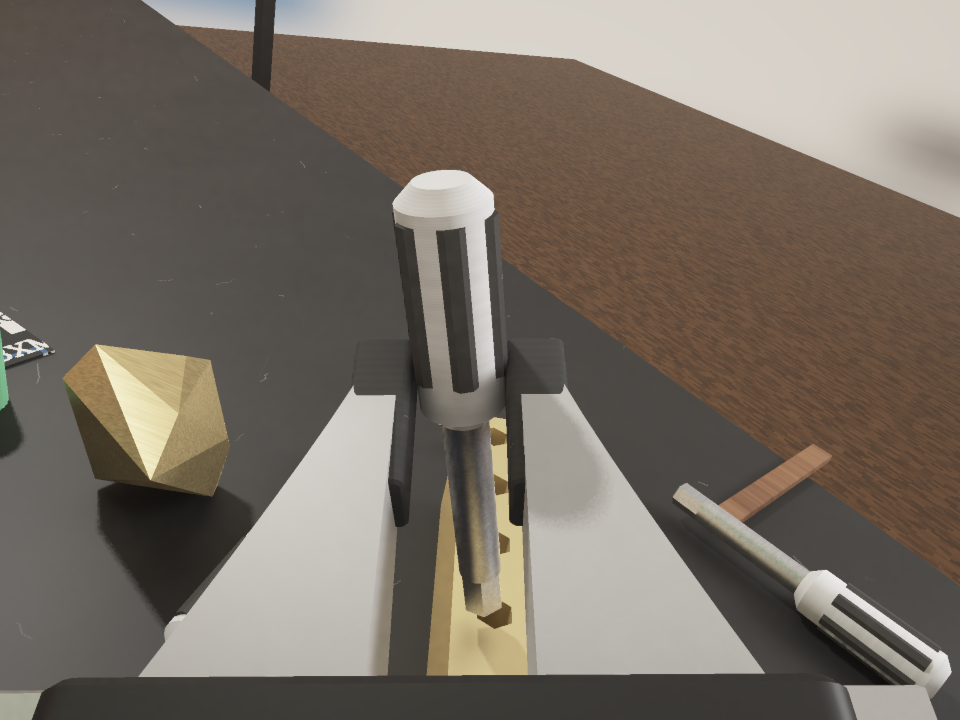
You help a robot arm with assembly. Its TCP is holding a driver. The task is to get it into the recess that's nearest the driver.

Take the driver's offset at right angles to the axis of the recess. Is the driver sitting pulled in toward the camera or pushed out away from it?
Pulled in toward the camera, 4 mm.
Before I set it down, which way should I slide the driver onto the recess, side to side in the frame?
Right
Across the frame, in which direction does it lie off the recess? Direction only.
left
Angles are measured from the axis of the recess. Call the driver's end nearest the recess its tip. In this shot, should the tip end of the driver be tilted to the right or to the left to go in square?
It should be tilted to the left.
